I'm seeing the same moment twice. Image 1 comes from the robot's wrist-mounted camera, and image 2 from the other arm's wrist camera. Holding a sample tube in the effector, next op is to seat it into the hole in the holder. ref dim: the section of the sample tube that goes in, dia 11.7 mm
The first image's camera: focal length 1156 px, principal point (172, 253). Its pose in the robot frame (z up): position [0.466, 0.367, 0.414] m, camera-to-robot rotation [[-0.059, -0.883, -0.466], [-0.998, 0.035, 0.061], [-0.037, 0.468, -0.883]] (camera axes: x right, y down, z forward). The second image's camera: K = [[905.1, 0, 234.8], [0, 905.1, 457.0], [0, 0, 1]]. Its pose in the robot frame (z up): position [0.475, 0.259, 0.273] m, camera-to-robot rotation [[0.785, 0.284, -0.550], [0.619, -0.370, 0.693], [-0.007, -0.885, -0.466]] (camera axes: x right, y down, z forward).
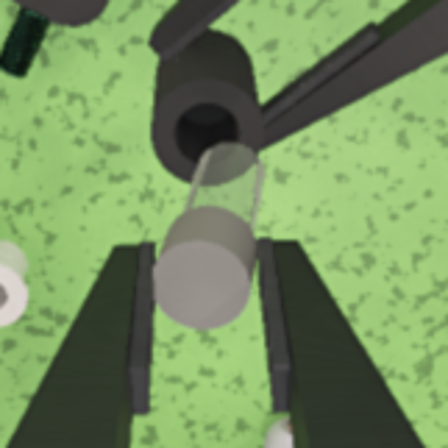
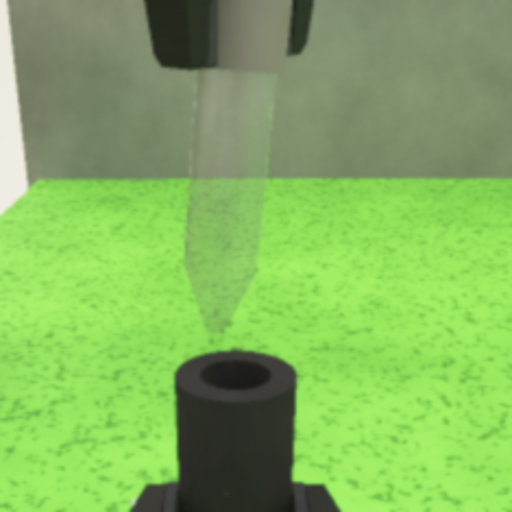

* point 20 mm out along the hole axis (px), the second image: (236, 262)
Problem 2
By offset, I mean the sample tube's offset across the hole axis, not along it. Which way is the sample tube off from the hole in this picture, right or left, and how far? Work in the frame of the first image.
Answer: Right, 5.3 mm
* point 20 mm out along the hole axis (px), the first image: (208, 174)
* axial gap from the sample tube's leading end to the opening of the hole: 9.7 mm
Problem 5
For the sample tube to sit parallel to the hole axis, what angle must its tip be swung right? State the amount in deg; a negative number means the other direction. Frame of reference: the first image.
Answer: -8
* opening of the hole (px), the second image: (235, 374)
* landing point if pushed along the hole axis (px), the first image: (235, 134)
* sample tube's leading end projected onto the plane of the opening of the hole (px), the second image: (215, 384)
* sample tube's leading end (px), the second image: (215, 330)
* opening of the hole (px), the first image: (207, 134)
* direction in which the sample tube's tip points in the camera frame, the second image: [-0.09, 0.91, 0.41]
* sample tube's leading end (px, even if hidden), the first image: (237, 152)
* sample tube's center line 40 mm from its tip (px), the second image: (236, 66)
